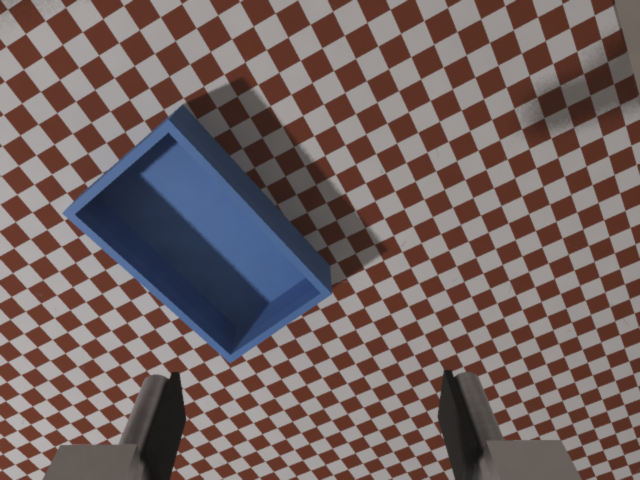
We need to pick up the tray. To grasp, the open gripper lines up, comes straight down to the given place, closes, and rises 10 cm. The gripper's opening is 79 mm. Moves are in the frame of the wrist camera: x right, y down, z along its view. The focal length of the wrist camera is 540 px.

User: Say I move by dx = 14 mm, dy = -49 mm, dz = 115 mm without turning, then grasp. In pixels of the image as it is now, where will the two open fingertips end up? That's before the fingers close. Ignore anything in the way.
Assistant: (266, 237) and (418, 236)

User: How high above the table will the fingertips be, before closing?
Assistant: 7 mm

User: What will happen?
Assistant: It's held firmly, and lifts cleanly.

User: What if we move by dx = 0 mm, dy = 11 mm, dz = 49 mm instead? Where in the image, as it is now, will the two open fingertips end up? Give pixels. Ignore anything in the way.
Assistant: (214, 388) and (413, 387)

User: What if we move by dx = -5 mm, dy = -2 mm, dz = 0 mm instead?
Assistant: (167, 389) and (423, 387)

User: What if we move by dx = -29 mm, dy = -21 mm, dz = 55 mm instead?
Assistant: (147, 304) and (340, 303)

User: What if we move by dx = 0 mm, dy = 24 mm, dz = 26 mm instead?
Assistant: (202, 443) and (423, 440)

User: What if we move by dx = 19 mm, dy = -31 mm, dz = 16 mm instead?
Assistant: (252, 289) and (486, 288)

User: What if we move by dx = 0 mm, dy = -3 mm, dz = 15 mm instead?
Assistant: (194, 373) and (430, 371)

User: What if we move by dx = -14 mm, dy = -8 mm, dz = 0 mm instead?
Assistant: (138, 369) and (395, 367)

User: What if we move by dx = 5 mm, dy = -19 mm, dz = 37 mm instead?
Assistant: (221, 317) and (431, 316)
